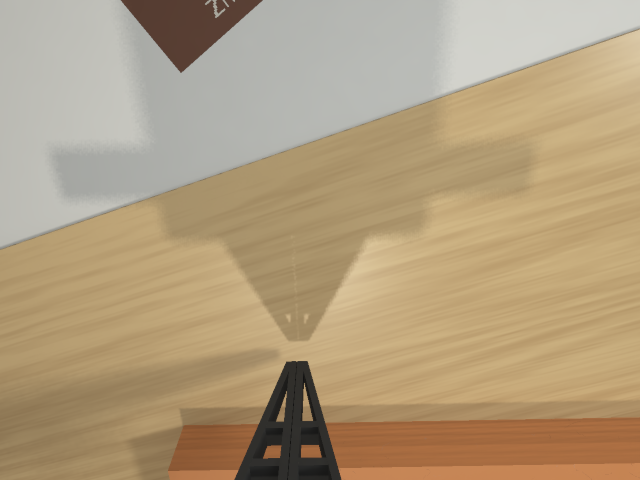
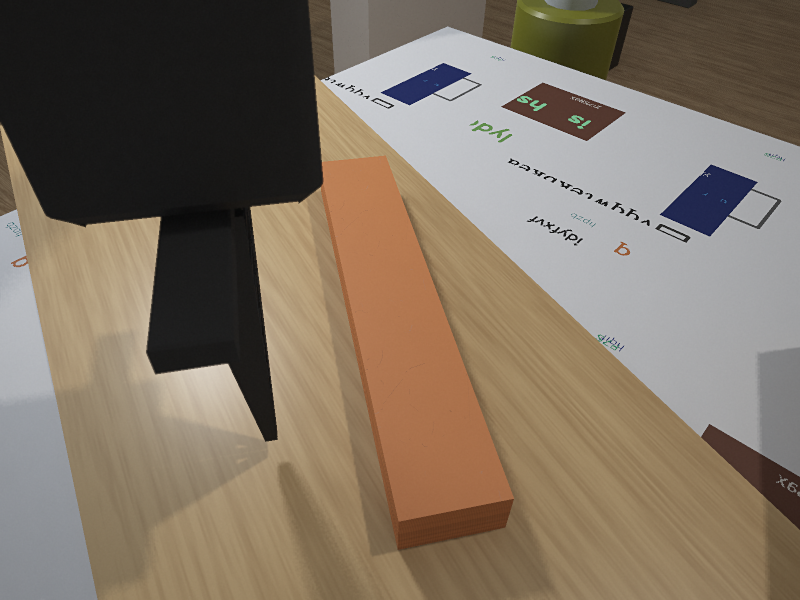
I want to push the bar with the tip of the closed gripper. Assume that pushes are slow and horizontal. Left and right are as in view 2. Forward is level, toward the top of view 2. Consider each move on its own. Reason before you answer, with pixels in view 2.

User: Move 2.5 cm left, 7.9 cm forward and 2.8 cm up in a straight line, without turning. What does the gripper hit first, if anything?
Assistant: Path of the gripper's tip: (271, 432) to (231, 231)
Height above the table: 1.0 cm to 3.8 cm
Nothing is in the way.
Answer: Nothing

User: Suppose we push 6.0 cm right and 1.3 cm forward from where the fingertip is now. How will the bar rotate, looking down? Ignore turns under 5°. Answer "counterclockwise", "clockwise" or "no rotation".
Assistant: Center of mass: (390, 302)
Path: (271, 432) to (438, 404)
Looking along the push, its line passes 5.7 cm right of the center of mass.
Pushing on the right turns it counterclockwise.
Answer: counterclockwise

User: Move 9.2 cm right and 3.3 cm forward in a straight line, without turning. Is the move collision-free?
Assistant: Path of the gripper's tip: (271, 432) to (515, 362)
Height above the table: 1.0 cm to 1.0 cm
After 3.6 cm, a finger hits the bar at (372, 393).
Answer: No

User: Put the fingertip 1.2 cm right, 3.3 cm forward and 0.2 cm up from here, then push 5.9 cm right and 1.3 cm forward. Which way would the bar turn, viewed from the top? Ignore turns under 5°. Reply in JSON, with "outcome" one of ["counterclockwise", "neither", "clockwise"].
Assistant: Center of mass: (390, 302)
Path: (314, 359) to (461, 337)
Looking along the push, its line passes 2.8 cm right of the center of mass.
Pushing on the right turns it counterclockwise.
Answer: {"outcome": "counterclockwise"}

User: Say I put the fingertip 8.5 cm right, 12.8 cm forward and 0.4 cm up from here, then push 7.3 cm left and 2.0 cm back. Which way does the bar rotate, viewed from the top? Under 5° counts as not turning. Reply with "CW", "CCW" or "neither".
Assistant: Center of mass: (390, 302)
Path: (476, 213) to (327, 236)
Looking along the push, its line passes 4.7 cm right of the center of mass.
Pushing on the right turns it counterclockwise.
Answer: CCW

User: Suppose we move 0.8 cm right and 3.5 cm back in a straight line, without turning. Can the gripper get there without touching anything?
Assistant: Path of the gripper's tip: (271, 432) to (280, 528)
Height above the table: 1.0 cm to 1.0 cm
Nothing is in the way.
Answer: Yes.
